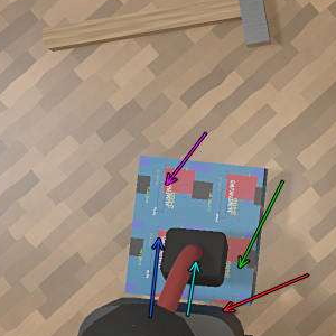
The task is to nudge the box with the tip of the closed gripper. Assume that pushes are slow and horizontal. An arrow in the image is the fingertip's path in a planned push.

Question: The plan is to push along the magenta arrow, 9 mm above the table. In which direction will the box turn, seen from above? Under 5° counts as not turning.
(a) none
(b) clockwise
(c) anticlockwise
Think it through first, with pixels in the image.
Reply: The push goes from [205, 133] to [166, 183].
In the image, it goes mostly down.
The center of mass is at [198, 229].
The push's line passes left of the center of mass.
Pushing down, left of the center of mass, turns it counterclockwise.
Answer: c
